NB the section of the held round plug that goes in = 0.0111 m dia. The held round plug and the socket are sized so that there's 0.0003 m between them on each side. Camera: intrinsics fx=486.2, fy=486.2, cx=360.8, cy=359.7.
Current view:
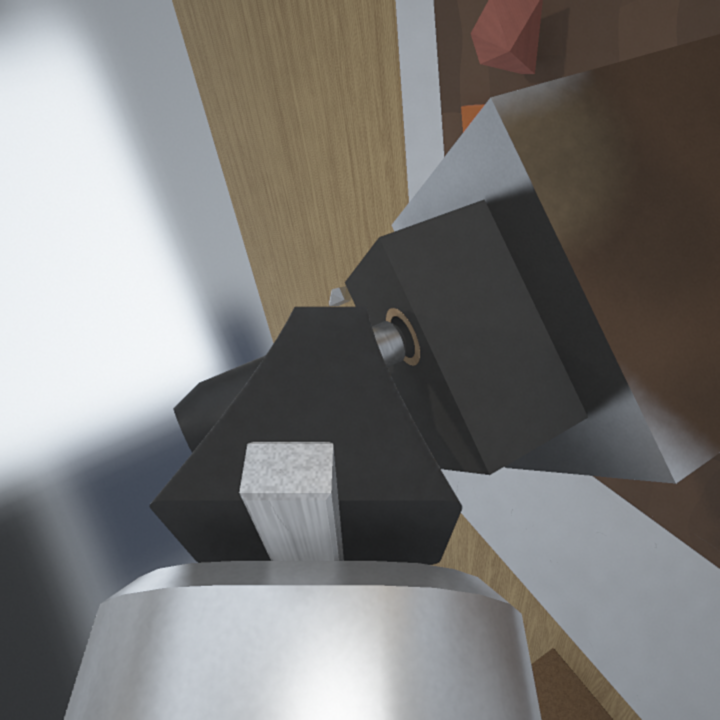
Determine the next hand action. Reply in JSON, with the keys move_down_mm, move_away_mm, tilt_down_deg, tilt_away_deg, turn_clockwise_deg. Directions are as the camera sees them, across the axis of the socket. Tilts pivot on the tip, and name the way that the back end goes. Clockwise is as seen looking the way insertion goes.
{"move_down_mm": 0.0, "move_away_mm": 0.0, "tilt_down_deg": 0, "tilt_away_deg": 0, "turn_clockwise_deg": 0}
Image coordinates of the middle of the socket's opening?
[402, 337]
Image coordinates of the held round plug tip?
[398, 338]
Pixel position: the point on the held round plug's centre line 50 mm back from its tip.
[209, 421]
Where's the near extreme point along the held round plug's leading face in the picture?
[404, 336]
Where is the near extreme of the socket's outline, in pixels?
[411, 333]
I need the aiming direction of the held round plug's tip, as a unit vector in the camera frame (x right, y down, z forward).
[0.87, -0.38, 0.31]
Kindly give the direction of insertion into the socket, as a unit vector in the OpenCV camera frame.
[0.87, -0.39, 0.31]
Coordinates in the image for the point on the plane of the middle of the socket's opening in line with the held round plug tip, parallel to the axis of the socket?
[402, 337]
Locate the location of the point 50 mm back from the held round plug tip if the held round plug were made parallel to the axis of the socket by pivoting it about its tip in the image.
[209, 422]
